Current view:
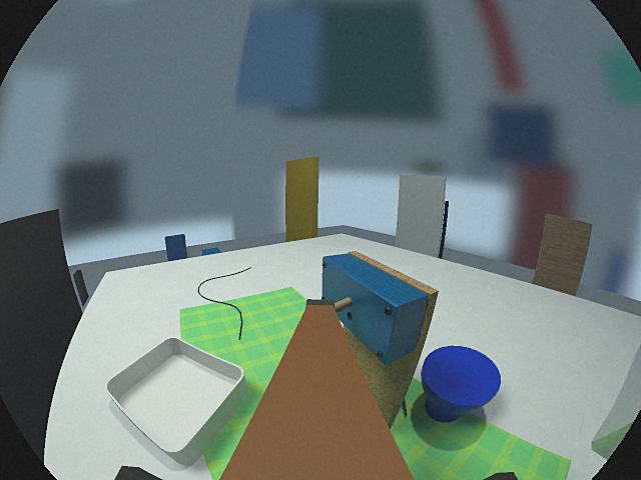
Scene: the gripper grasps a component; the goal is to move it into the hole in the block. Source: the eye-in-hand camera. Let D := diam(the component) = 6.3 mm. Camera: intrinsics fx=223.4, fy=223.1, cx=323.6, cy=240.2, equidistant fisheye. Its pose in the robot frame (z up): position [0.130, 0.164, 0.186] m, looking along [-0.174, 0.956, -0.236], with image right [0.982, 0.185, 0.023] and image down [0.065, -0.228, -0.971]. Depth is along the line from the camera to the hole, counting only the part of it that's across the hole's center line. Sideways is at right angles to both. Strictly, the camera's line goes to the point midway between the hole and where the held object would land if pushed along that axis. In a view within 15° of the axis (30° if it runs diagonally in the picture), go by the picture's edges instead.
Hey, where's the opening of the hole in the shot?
[349, 316]

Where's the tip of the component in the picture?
[349, 301]

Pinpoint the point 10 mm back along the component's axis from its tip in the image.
[337, 307]

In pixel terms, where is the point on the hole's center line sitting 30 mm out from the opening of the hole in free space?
[310, 326]

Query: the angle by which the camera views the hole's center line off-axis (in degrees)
62.1°

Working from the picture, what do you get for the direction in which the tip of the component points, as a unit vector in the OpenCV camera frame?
[0.84, -0.21, 0.50]

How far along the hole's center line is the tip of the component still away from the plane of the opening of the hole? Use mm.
2 mm

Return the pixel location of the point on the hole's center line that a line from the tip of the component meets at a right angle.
[346, 317]

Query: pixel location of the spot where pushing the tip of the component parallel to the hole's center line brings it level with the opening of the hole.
[352, 301]

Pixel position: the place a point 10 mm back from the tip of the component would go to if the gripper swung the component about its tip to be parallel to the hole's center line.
[336, 304]

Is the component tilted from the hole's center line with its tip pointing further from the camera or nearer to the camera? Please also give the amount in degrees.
Unclear from this view: probably between 5.0° nearer and 25.0° further. A closer look or another angle would help.

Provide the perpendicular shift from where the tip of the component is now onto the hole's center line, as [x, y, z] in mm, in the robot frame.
[-1.2, 1.6, -13.9]

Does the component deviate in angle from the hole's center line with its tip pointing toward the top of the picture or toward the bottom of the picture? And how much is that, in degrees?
Up, 9.3°

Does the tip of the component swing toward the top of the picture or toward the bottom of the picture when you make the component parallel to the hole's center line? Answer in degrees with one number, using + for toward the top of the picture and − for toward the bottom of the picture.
-9.3

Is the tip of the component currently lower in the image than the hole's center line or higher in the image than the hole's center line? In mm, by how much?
Higher, 10 mm

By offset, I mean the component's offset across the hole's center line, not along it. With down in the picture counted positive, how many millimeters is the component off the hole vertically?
-10 mm

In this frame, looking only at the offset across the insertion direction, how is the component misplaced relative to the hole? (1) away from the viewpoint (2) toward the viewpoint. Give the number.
2

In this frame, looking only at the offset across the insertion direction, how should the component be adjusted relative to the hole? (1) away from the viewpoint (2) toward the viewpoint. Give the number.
1

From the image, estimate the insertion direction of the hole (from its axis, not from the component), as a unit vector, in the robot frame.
[0.81, 0.59, 0.00]
